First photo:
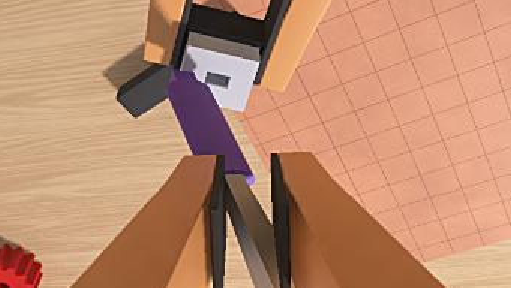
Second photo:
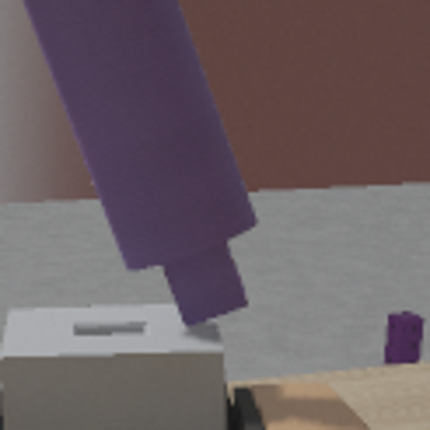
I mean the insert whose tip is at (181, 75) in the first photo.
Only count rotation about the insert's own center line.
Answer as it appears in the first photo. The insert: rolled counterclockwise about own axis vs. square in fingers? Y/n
no
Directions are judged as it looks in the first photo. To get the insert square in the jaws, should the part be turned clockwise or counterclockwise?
counterclockwise
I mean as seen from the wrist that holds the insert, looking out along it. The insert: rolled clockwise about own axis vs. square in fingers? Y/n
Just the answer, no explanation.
yes
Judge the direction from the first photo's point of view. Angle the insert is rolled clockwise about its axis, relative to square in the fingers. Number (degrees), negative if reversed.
+21
